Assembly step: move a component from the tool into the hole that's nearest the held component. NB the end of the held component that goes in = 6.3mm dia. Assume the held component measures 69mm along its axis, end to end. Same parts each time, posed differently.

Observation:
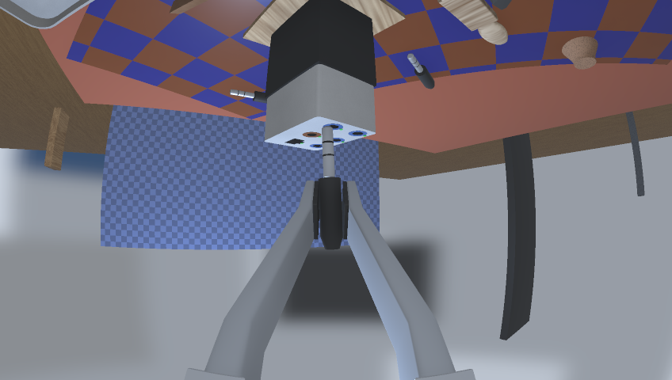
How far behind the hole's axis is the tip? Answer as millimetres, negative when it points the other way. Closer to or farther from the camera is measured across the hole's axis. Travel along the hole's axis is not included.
-0.3
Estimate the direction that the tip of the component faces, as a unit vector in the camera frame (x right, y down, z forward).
[-0.04, -0.99, 0.11]

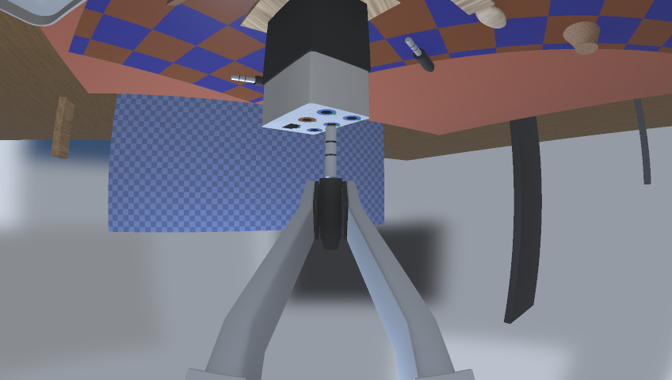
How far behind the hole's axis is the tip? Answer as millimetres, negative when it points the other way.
-3.5
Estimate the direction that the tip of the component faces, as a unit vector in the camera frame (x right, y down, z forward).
[0.00, -1.00, 0.07]

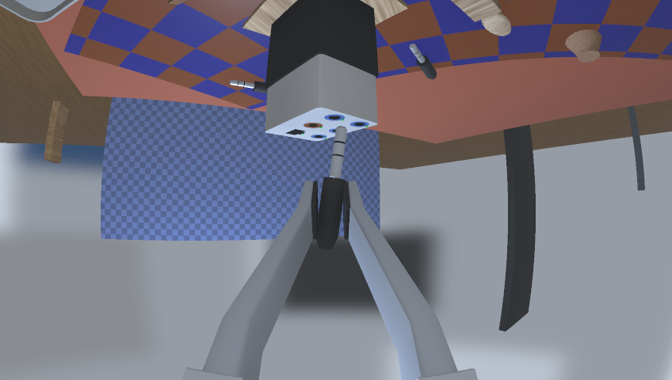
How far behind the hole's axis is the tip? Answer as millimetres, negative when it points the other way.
1.9
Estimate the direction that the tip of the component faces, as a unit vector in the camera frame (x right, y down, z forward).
[0.14, -0.99, 0.08]

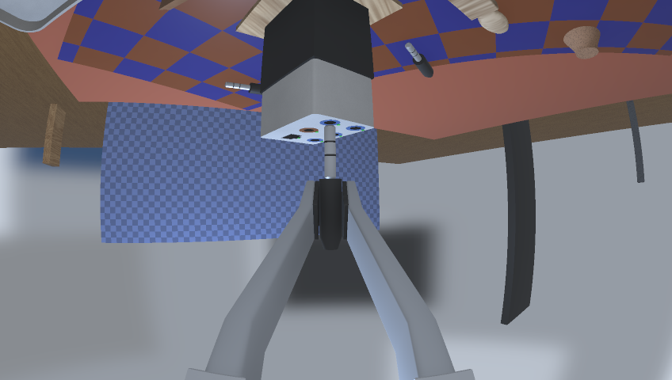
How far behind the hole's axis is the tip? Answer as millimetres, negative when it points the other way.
0.1
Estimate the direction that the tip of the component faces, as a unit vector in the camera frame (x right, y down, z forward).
[-0.01, -1.00, 0.01]

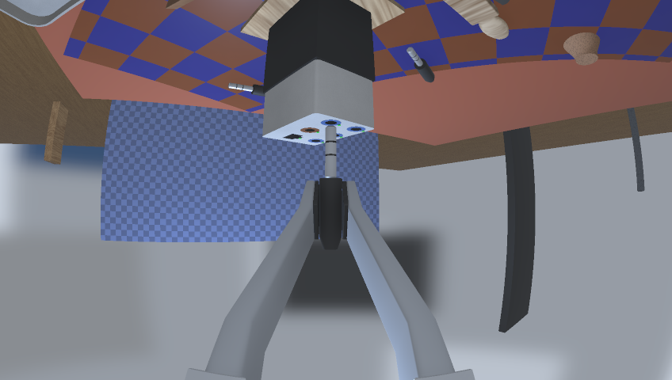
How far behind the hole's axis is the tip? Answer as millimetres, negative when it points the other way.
0.0
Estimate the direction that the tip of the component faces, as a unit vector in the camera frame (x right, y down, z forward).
[0.00, -1.00, 0.07]

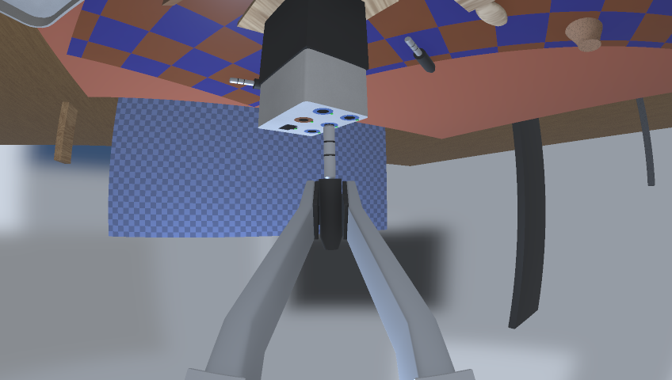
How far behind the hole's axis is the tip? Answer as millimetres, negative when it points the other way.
-0.4
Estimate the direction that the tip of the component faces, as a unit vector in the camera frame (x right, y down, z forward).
[-0.02, -1.00, 0.01]

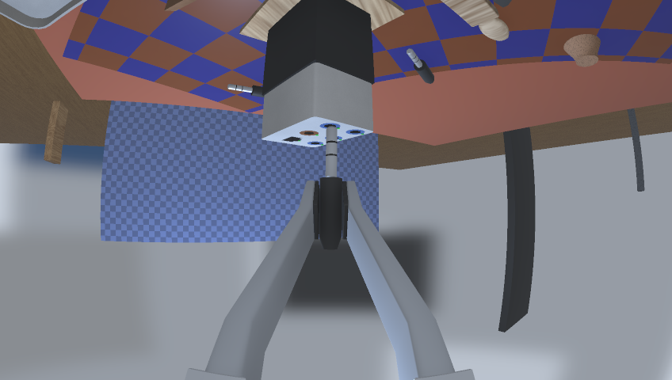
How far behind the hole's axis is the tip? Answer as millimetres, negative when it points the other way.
1.7
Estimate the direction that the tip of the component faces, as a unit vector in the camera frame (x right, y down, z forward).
[0.01, -0.99, 0.12]
